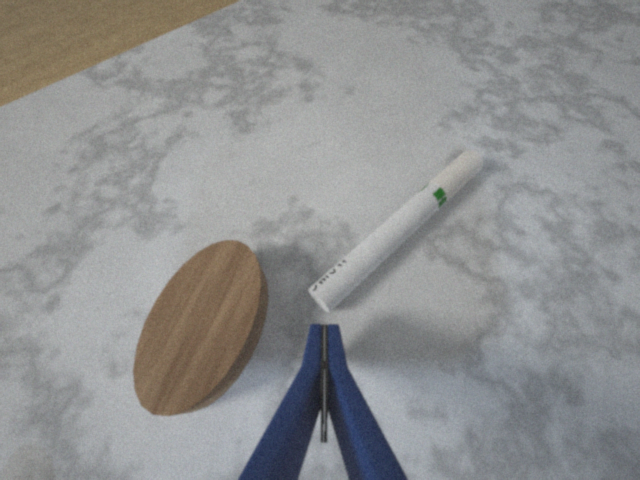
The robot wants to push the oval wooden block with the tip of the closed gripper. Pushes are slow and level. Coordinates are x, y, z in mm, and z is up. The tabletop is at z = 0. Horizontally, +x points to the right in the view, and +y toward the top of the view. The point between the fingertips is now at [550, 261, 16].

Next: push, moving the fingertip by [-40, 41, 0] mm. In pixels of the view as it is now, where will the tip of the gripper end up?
[248, 261]

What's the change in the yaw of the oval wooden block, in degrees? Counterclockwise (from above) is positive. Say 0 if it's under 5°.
28
